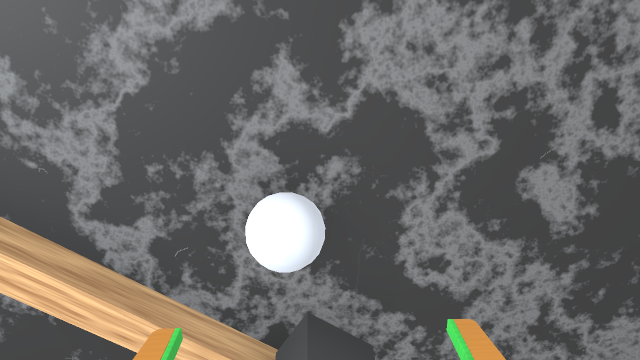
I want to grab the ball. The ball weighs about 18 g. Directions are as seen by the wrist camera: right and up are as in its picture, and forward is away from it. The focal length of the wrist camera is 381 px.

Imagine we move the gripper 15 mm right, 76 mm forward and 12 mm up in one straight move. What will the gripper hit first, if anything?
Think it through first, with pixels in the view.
Path of the gripper's tip: (315, 328) to (347, 242)
Height above the table: 98 mm to 22 mm
After 65 mm, a finger hits the ball at (259, 251).
Answer: The ball

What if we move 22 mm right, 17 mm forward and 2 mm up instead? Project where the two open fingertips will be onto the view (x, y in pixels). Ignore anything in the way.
(267, 305) and (495, 298)

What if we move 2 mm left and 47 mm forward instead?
(219, 286) and (403, 280)

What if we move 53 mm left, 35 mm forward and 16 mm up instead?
(73, 252) and (275, 246)

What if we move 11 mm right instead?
(222, 332) and (486, 324)
